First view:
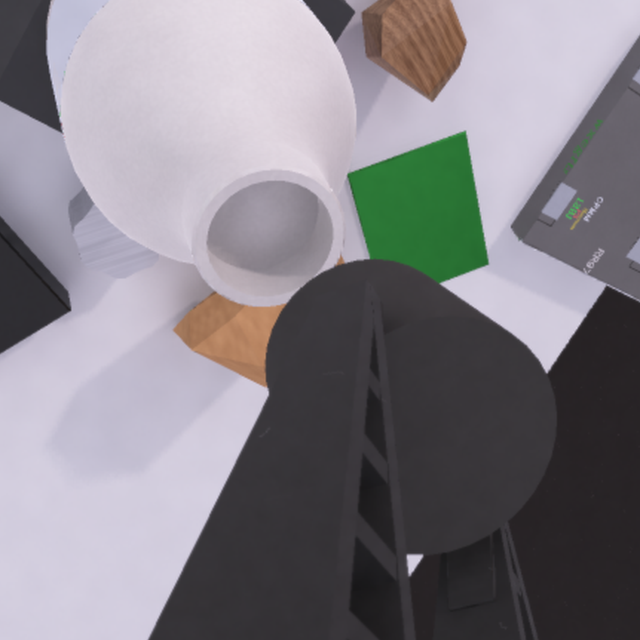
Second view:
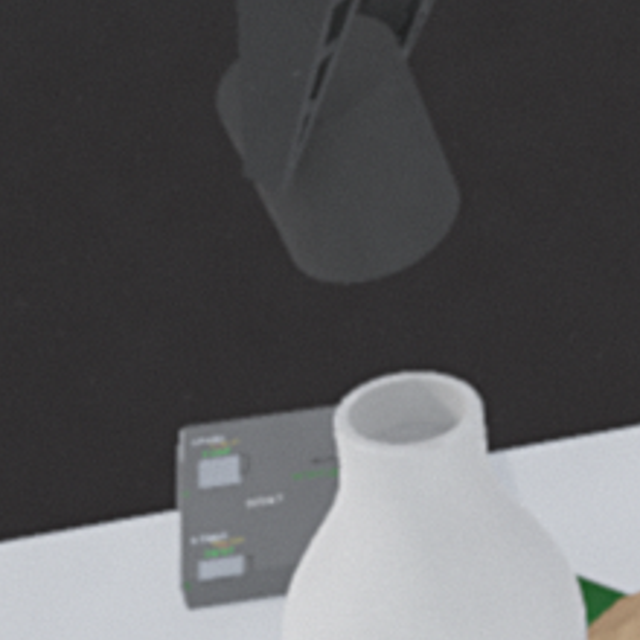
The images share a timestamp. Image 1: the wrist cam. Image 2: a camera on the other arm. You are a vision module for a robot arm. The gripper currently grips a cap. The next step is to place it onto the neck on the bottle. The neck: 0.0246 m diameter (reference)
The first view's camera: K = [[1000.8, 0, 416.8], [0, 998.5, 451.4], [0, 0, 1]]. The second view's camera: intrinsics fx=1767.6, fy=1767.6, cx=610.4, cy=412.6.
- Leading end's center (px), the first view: [368, 361]
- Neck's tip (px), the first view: [271, 240]
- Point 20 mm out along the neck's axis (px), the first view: [304, 307]
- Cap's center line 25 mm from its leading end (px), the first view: [425, 425]
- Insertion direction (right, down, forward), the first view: [-0.34, -0.63, 0.70]
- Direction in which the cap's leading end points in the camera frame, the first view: [-0.31, -0.37, 0.87]
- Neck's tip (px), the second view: [407, 410]
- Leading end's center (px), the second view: [374, 222]
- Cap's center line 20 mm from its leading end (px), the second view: [330, 124]
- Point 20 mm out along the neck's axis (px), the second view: [394, 306]
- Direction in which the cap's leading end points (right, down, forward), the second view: [0.24, 0.67, 0.71]
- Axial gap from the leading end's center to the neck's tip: 32.5 mm
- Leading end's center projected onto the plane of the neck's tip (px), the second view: [397, 393]
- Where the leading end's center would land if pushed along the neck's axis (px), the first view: [306, 247]
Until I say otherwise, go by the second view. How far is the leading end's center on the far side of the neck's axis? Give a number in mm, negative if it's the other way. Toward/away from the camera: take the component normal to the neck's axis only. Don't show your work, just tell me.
5.8
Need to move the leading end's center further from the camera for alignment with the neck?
No
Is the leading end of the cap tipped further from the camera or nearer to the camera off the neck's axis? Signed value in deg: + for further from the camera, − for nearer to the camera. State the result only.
11
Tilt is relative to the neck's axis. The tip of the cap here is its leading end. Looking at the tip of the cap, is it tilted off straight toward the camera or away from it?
Away
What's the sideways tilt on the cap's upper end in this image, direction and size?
Left, 14°
